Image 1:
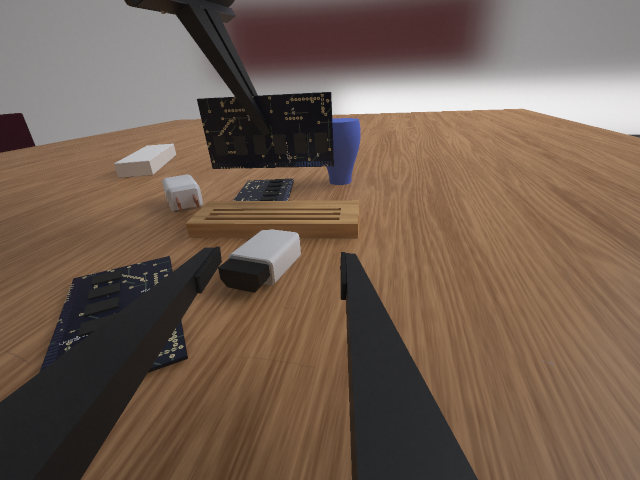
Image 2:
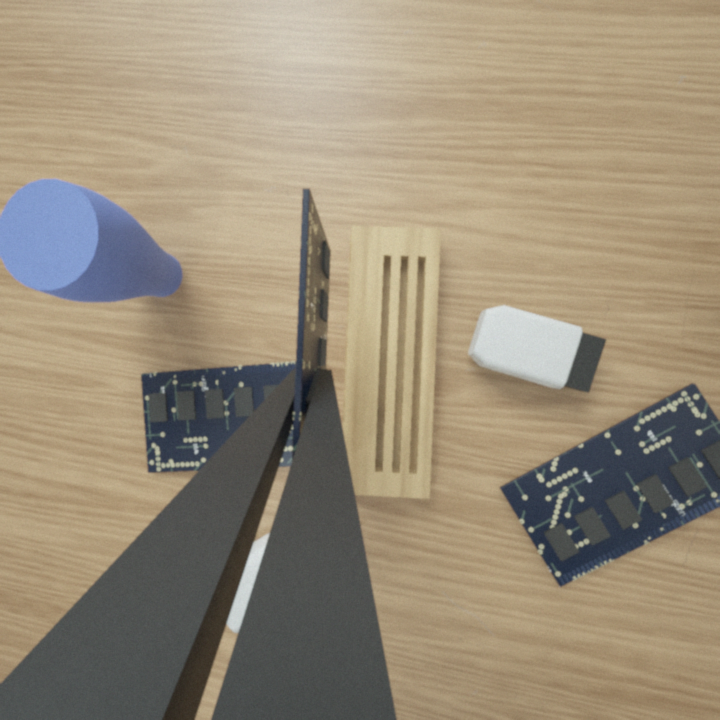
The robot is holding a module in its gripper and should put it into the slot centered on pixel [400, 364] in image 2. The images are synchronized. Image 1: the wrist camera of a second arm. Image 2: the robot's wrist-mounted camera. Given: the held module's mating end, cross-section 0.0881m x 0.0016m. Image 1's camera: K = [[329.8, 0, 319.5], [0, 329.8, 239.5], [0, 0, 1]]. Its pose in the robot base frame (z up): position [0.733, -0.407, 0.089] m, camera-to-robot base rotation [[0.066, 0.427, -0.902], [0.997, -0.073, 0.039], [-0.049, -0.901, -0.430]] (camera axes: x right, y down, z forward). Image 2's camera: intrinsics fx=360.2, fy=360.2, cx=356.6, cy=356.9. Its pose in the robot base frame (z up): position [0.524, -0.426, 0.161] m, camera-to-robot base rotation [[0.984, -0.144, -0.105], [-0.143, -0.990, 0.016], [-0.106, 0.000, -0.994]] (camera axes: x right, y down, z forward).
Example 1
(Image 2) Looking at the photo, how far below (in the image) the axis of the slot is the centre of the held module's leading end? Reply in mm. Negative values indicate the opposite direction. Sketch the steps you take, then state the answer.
Leading end at [323, 375], slot at [400, 364]
Gap along the axis ≈ 22.7 mm
Pushed straight in, it lands at [330, 372]
Its miss has a component of 8.1 px toward the bottom of the picture
Scale that way ≈ 2.41 px/mm
Offset = 8.1 / 2.41 = 3.4 mm
Final answer: 3.4
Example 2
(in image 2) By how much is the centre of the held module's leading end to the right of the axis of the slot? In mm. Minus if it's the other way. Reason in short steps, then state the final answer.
Leading end at [323, 375], slot at [400, 364]
Gap along the axis ≈ 22.7 mm
Pushed straight in, it lands at [330, 372]
Its miss has a component of 69.6 px to the left
Scale that way ≈ 2.41 px/mm
Offset = 69.6 / 2.41 = 28.9 mm
Final answer: -28.9
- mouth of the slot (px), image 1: [272, 214]
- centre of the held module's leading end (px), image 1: [272, 167]
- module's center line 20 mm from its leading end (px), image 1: [268, 138]
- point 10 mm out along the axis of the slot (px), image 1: [270, 200]
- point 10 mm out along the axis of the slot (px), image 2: [402, 365]
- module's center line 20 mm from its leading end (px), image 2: [315, 378]
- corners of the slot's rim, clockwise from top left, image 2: [400, 256], [408, 257], [399, 471], [391, 471]
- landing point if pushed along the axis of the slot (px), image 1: [276, 197]
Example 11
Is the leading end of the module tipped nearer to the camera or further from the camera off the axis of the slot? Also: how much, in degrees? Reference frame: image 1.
0°
